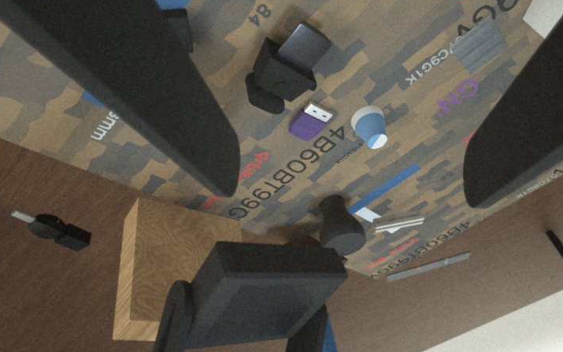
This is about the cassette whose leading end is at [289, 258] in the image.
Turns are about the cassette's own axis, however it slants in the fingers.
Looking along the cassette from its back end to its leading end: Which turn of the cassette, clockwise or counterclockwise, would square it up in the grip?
Counterclockwise

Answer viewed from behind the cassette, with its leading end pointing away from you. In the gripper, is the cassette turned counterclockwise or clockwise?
Clockwise
